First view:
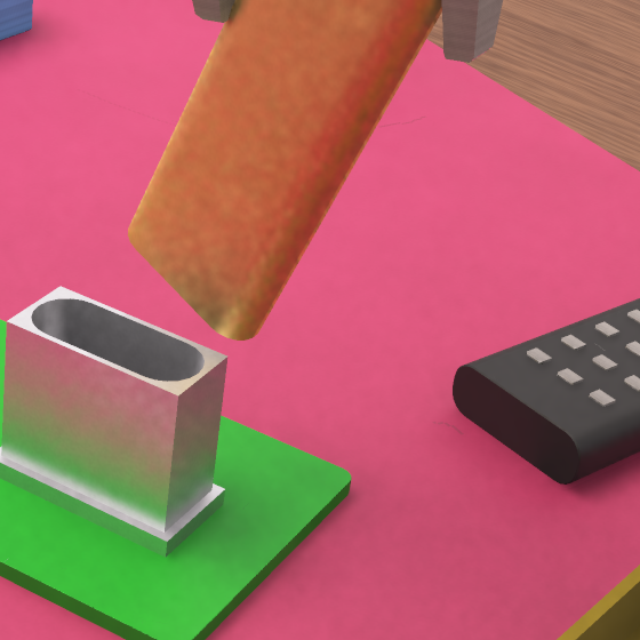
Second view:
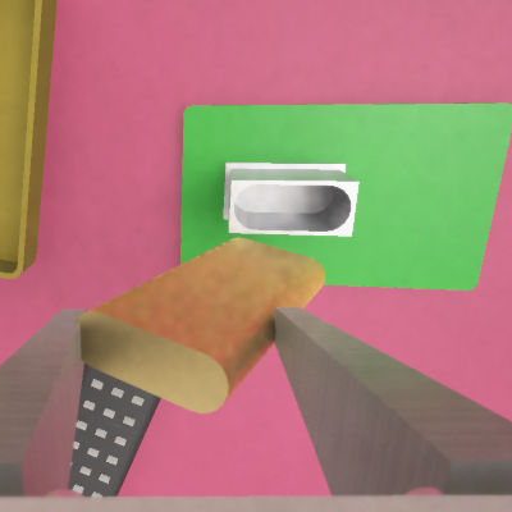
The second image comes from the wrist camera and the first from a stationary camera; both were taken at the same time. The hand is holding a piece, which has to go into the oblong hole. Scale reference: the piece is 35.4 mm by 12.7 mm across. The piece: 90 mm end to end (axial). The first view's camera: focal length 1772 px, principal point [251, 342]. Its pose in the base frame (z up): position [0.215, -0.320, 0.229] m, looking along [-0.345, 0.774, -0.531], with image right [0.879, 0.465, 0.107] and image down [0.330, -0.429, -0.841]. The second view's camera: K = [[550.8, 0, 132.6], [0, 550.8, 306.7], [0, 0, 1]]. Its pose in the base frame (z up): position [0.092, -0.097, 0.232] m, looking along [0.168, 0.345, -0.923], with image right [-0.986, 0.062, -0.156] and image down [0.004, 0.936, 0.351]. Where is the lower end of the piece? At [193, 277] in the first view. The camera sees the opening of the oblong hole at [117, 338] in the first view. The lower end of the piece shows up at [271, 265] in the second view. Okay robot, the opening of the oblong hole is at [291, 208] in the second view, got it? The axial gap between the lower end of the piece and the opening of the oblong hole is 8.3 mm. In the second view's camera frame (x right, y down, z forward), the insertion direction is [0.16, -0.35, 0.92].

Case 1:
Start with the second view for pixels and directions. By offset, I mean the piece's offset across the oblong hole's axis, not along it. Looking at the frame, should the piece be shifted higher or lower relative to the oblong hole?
Higher
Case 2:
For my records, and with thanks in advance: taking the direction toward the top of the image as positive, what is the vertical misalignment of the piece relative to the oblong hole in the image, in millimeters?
-17.9 mm
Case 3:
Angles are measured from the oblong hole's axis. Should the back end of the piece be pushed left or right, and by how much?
Right, 20°
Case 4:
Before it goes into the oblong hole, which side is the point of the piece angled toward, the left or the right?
It's angled toward the right.
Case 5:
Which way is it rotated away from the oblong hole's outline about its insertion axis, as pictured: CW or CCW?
CW
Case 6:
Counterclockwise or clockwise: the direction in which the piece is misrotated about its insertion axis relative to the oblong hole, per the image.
clockwise
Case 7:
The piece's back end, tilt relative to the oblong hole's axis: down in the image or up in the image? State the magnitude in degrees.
Up, 2 deg
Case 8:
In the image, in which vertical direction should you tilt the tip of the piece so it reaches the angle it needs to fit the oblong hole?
Up
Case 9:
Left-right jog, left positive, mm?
-5.7 mm
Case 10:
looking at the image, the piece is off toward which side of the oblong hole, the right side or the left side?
the left side
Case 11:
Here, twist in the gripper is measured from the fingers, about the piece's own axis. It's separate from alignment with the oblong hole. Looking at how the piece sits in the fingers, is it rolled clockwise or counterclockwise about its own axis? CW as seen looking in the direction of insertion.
Clockwise
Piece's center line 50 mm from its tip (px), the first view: [289, 93]
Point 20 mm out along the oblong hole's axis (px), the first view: [123, 250]
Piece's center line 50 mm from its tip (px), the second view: [217, 305]
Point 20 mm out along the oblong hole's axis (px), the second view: [298, 220]
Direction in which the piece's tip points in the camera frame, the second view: [0.49, -0.27, 0.83]
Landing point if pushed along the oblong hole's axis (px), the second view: [269, 258]
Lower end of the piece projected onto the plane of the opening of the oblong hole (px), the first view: [190, 313]
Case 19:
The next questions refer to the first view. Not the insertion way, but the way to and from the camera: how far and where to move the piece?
12.3 mm closer to the camera
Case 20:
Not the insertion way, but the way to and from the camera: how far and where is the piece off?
12.3 mm too far from the camera
